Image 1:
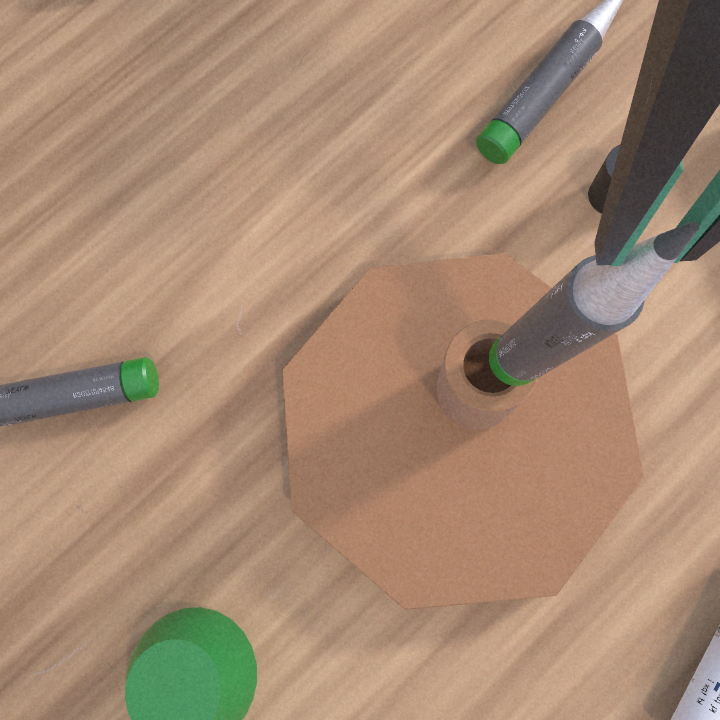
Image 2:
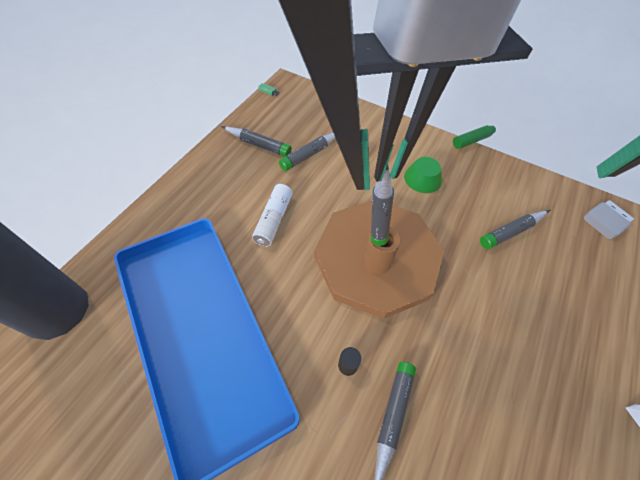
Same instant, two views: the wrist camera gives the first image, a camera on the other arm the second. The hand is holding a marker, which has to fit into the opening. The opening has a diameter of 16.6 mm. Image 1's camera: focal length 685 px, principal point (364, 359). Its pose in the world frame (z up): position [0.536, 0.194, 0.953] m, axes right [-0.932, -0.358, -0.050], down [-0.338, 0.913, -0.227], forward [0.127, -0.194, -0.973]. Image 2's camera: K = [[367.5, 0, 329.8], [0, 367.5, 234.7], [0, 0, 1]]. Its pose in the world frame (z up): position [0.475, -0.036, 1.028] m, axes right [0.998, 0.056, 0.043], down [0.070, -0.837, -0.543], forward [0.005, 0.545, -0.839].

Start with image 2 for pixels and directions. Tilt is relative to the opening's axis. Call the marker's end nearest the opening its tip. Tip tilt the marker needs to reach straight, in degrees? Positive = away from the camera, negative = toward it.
-3°
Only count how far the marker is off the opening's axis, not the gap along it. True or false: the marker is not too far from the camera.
True
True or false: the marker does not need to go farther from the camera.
False
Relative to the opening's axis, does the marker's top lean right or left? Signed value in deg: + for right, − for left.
-6
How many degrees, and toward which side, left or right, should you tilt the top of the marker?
6 degrees, right
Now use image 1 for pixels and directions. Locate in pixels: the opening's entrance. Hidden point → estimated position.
(491, 364)
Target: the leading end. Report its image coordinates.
(514, 360)
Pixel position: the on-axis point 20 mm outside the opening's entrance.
(501, 348)
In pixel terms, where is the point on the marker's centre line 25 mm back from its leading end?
(541, 340)
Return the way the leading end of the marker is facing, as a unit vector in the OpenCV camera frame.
[-0.06, 0.21, 0.98]
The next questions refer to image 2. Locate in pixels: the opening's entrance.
(384, 238)
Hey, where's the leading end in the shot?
(379, 238)
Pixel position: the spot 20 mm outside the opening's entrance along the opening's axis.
(388, 225)
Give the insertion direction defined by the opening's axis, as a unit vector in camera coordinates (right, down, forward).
[-0.04, 0.54, 0.84]
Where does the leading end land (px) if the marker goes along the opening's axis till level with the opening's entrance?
(378, 240)
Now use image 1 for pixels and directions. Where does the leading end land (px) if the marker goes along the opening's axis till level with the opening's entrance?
(512, 362)
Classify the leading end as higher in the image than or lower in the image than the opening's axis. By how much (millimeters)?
0 mm
